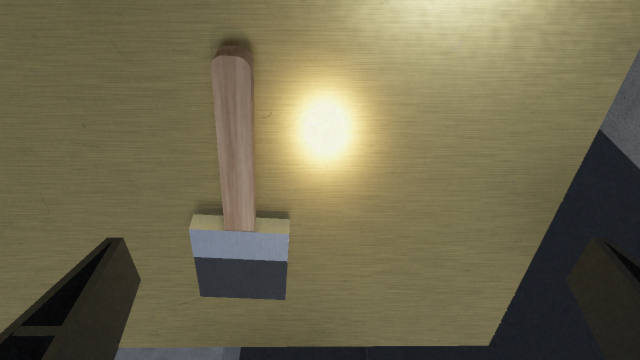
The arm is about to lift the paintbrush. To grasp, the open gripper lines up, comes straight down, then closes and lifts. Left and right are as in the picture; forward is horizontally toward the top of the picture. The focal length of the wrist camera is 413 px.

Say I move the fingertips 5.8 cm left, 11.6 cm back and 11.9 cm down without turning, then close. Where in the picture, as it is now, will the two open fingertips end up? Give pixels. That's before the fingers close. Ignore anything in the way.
(157, 232) and (320, 232)

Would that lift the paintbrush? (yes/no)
yes
